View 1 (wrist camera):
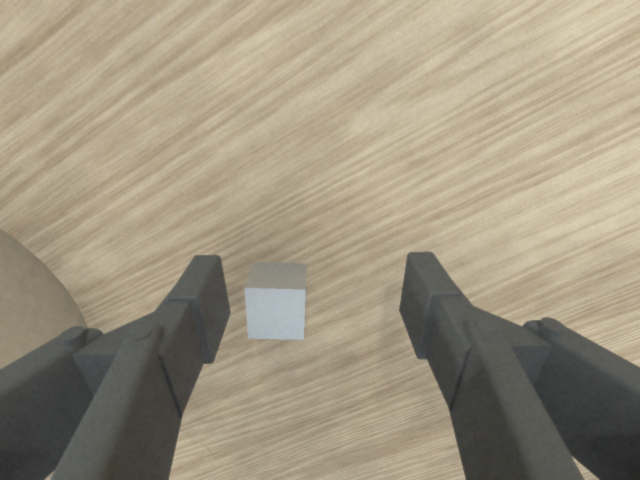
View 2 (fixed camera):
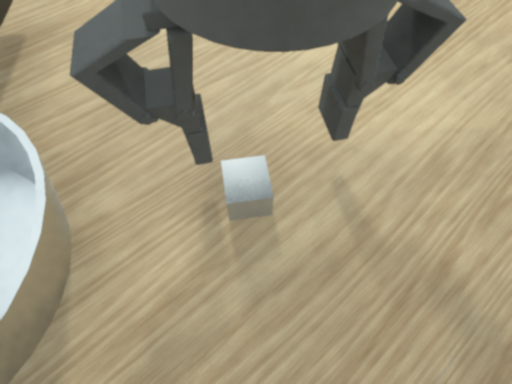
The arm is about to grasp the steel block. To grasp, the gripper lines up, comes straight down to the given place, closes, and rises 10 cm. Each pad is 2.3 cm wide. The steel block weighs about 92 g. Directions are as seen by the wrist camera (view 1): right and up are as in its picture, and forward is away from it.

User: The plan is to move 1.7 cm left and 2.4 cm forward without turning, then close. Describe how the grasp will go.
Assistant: It's held firmly, and lifts cleanly.

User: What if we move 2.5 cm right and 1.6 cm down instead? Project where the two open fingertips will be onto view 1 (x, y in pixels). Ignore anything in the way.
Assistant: (297, 331) and (472, 327)

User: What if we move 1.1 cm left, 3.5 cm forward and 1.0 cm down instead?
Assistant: (226, 295) and (359, 293)
